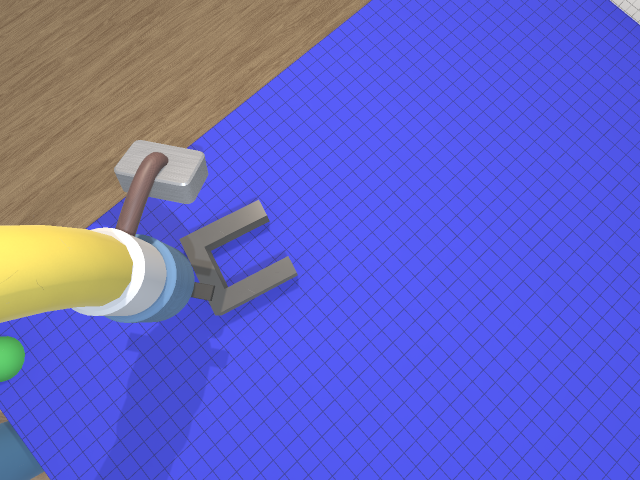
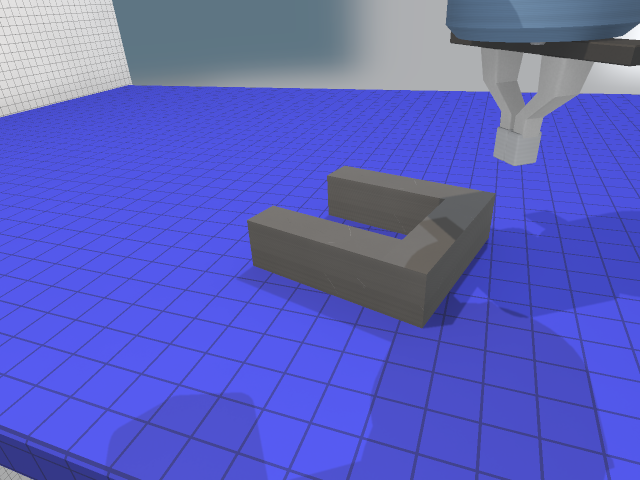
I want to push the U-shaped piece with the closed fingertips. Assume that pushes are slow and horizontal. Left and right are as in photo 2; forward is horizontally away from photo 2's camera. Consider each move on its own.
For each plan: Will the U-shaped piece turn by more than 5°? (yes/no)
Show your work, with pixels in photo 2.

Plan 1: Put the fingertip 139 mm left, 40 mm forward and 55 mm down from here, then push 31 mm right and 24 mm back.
Center of mass: (388, 232)
Path: (245, 234) to (292, 252)
Looking along the push, its line passes 42 mm right of the center of mass.
Pushing on the right turns it counterclockwise.
Answer: yes

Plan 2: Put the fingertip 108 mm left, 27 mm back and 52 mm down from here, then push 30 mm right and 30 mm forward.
Center of mass: (388, 232)
Path: (287, 293) to (346, 258)
Looking along the push, its line passes 1 mm left of the center of mass.
That leaves almost no lever to turn it.
Answer: no

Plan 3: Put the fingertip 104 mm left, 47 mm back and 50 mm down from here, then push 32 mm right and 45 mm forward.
Center of mass: (388, 232)
Path: (293, 318) to (359, 260)
Looking along the push, its line passes 1 mm right of the center of mass.
That leaves almost no lever to turn it.
Answer: no

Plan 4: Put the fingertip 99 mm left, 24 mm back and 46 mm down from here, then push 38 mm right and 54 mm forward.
Center of mass: (388, 232)
Path: (306, 278) to (374, 223)
Looking along the push, its line passes 9 mm left of the center of mass.
Pushing on the left turns it clockwise.
Answer: yes

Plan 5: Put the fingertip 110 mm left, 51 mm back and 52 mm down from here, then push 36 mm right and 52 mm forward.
Center of mass: (388, 232)
Path: (279, 327) to (355, 260)
Looking along the push, its line passes 2 mm left of the center of mass.
That leaves almost no lever to turn it.
Answer: no
